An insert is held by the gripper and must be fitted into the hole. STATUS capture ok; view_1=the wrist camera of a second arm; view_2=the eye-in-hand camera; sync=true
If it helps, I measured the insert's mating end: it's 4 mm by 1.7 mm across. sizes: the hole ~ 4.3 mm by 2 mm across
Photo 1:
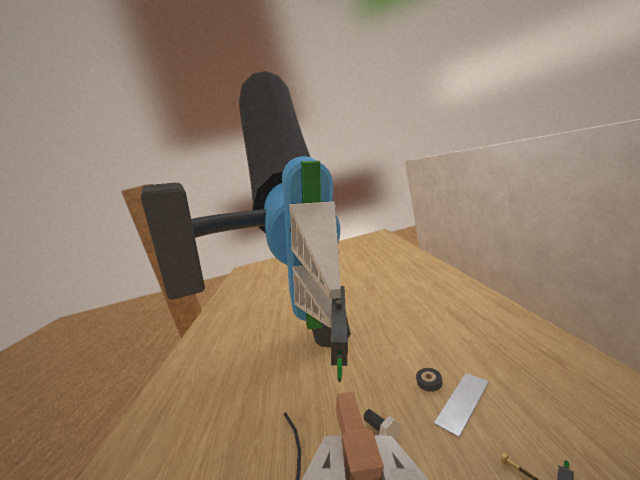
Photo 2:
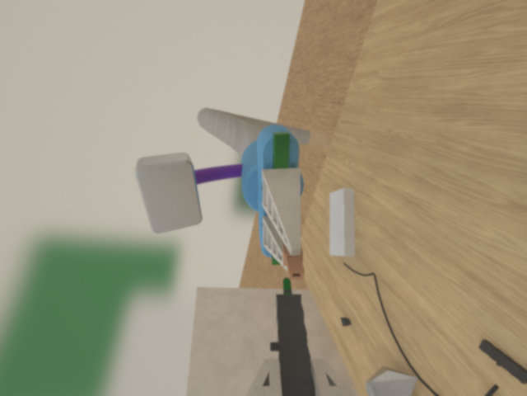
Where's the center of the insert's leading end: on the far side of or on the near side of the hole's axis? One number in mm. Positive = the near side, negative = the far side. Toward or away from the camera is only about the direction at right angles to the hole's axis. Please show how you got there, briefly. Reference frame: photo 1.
Photo 1: leading end at (339, 380), hole at (344, 401)
Photo 2: leading end at (286, 278), hole at (296, 275)
Let g be the gap along the axis, d the offset away from photo 1's camera, and s the offset to the right in photo 1
s ≈ 0.2 mm
In photo 1 it looks 6.1 mm out along the axis: 0.82 g - 0.58 d = 6.1
In photo 2 it looks -5.3 mm across the axis (right is positive): 0.92 d - 0.4 s = -5.3
Solving: g = 3.4 mm, d = -5.7 mm
Answer: 5.7
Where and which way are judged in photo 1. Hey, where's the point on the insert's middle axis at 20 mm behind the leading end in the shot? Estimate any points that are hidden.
(338, 336)
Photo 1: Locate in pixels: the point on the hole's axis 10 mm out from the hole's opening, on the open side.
(338, 375)
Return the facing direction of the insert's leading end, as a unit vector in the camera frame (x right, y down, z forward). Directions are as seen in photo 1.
[-0.05, 0.40, -0.92]
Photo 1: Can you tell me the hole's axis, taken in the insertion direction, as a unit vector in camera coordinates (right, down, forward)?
[0.15, 0.39, -0.91]
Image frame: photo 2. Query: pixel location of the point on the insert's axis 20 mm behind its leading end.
(290, 317)
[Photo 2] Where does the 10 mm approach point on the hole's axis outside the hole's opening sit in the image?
(299, 289)
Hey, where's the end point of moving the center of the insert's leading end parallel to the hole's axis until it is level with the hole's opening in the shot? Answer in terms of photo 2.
(285, 273)
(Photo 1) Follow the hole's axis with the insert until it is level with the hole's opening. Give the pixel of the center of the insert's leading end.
(342, 389)
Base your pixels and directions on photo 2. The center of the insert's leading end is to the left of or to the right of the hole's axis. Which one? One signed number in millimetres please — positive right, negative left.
-5.4
